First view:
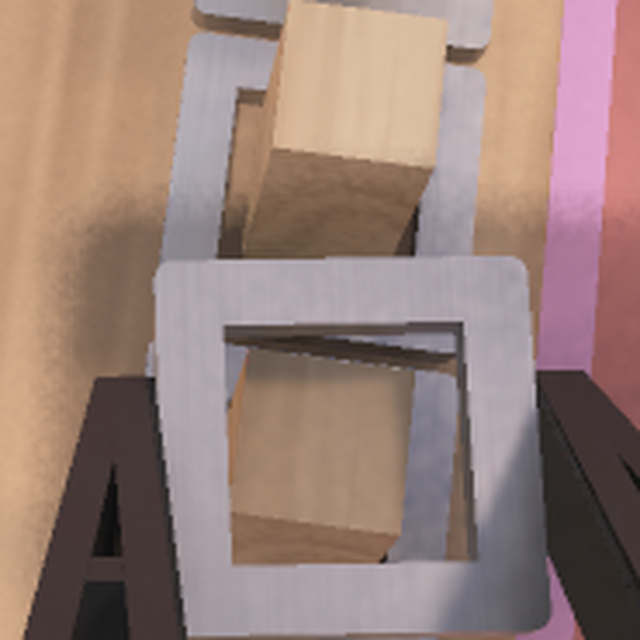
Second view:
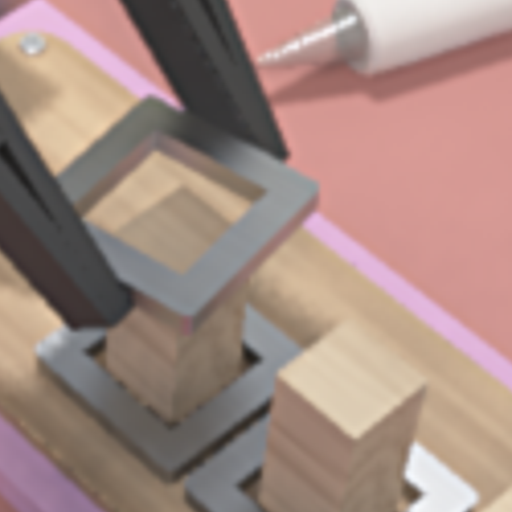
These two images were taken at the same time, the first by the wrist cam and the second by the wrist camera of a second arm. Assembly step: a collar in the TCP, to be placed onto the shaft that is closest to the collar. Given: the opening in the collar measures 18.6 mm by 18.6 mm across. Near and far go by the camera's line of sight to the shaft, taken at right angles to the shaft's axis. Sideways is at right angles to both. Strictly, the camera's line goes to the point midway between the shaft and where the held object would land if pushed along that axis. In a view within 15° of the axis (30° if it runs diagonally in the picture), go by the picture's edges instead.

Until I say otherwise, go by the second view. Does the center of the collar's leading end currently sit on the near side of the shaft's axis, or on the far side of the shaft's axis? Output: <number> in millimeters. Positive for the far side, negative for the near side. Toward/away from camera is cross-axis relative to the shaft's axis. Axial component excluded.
0

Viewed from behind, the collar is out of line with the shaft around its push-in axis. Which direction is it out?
Counterclockwise

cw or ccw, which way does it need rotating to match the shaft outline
cw

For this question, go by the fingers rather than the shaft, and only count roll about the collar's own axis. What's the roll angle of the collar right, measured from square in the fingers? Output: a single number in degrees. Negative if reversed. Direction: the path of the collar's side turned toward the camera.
0
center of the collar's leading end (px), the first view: (342, 451)
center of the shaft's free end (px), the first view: (323, 440)
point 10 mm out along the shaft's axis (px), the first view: (340, 409)
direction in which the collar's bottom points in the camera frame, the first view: [-0.01, 0.24, 0.97]
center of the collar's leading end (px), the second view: (168, 221)
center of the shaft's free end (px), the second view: (181, 237)
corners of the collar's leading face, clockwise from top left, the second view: (13, 236), (149, 113), (322, 206), (189, 340)
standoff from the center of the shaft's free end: 3 mm
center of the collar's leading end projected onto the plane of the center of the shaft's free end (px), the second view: (167, 236)
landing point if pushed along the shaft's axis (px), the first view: (337, 460)

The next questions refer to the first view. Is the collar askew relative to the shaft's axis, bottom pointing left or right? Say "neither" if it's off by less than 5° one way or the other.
neither
